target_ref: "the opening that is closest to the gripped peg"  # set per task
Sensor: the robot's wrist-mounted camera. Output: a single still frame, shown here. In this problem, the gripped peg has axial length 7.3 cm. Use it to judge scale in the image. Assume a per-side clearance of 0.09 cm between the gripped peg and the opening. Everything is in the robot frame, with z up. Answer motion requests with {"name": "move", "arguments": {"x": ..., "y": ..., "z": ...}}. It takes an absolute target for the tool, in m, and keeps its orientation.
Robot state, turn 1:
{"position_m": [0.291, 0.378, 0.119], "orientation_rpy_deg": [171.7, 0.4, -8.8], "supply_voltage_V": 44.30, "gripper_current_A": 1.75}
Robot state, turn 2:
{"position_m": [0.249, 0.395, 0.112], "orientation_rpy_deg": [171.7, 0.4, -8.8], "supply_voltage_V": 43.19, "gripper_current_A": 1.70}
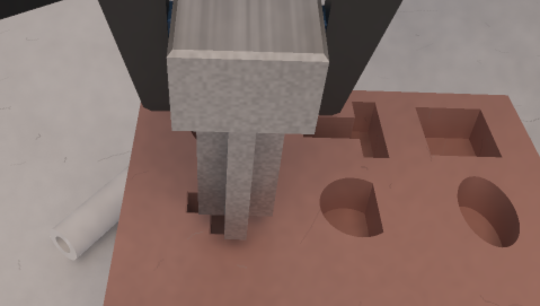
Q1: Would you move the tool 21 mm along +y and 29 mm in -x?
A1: {"name": "move", "arguments": {"x": 0.220, "y": 0.416, "z": 0.112}}
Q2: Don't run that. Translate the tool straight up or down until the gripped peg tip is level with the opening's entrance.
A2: {"name": "move", "arguments": {"x": 0.249, "y": 0.395, "z": 0.104}}
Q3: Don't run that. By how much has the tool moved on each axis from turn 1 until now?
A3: [-0.042, 0.017, -0.007]
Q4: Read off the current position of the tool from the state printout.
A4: [0.249, 0.395, 0.112]
